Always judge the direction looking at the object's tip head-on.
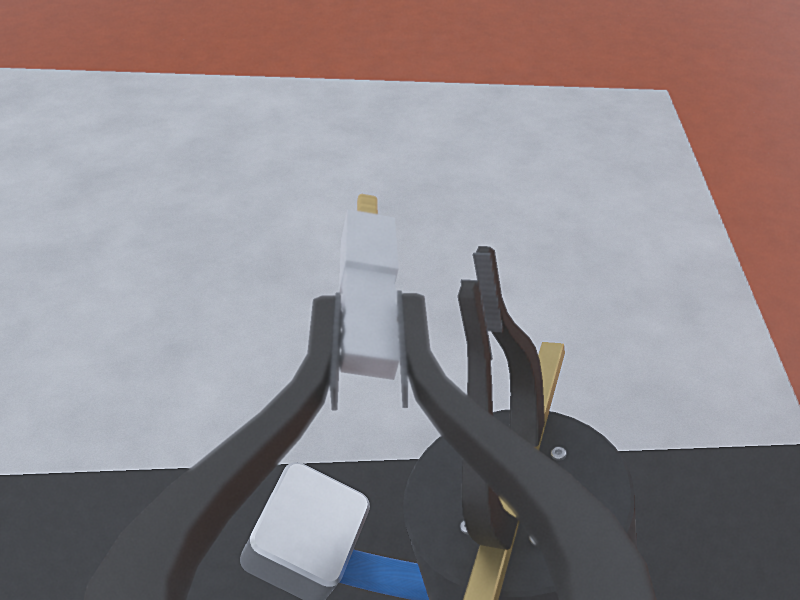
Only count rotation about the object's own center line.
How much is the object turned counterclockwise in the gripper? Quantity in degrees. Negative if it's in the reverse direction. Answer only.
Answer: 13
